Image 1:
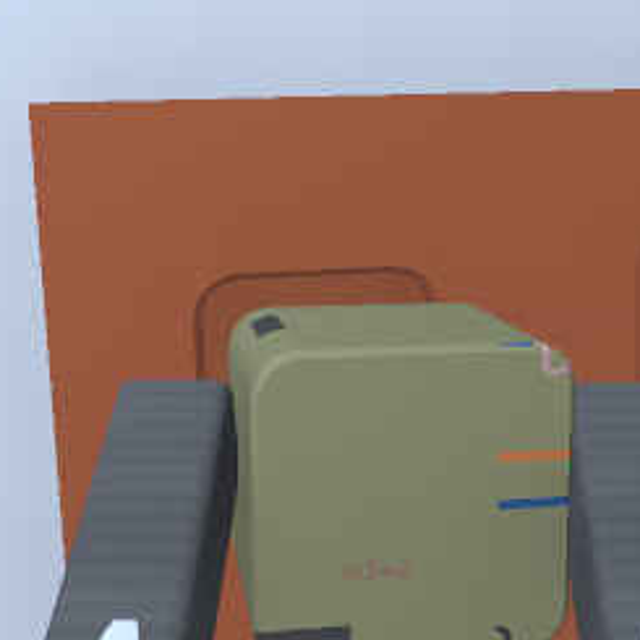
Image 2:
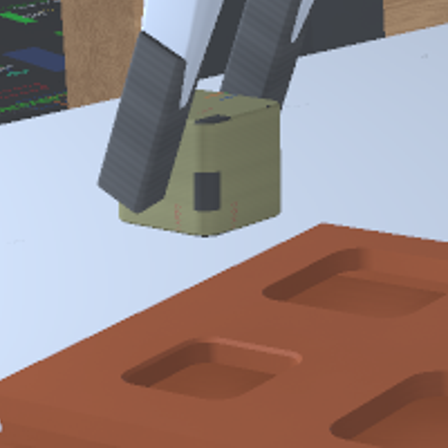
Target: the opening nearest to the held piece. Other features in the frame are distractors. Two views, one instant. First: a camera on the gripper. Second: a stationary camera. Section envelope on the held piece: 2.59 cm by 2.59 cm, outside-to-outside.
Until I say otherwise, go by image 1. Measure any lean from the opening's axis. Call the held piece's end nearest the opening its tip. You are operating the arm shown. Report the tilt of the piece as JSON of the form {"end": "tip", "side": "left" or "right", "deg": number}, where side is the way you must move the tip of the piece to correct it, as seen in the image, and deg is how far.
{"end": "tip", "side": "right", "deg": 4}
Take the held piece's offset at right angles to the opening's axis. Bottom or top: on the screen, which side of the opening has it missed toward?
top
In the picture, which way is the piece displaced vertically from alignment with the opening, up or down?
Up
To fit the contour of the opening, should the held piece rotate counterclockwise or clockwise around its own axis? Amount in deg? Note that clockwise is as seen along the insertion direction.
2° counterclockwise
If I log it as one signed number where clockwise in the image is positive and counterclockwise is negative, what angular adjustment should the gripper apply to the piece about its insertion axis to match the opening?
-2°
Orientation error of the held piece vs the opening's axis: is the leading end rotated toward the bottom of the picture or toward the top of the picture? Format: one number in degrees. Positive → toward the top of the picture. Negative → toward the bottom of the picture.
0
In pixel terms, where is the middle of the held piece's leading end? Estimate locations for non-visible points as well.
(364,435)
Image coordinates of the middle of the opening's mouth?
(322,392)
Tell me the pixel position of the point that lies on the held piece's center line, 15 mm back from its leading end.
(396,478)
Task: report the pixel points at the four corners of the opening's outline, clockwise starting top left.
(198,282), (433,271), (439,495), (211,512)
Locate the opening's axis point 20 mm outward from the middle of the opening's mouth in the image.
(336,431)
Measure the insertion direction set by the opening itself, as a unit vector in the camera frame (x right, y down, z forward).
[-0.16, -0.16, 0.97]
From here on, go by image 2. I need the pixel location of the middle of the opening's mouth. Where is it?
(212,367)
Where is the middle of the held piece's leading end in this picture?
(200,217)
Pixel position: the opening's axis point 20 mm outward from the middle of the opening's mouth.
(206,274)
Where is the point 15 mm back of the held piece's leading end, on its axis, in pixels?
(199,145)
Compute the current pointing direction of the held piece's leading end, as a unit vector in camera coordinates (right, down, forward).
[0.00, 1.00, 0.08]
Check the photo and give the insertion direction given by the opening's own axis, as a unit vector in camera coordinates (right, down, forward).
[0.05, 0.99, 0.14]
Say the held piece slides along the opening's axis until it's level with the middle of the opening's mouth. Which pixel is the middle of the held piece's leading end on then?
(209,362)
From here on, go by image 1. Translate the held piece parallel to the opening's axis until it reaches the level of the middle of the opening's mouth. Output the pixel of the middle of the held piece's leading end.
(336,373)
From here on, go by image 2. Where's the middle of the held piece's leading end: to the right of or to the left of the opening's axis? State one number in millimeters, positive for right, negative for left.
-0.6
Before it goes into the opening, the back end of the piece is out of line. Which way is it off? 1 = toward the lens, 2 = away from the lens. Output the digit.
2
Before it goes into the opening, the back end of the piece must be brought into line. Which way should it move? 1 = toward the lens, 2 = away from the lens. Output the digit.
1
